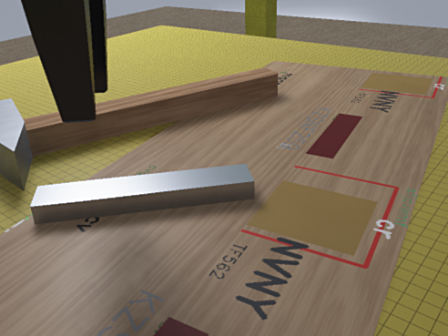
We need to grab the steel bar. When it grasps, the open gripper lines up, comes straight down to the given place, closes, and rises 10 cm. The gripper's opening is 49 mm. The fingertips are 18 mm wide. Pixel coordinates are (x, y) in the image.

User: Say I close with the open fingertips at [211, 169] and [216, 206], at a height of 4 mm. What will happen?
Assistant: It's held firmly, and lifts cleanly.
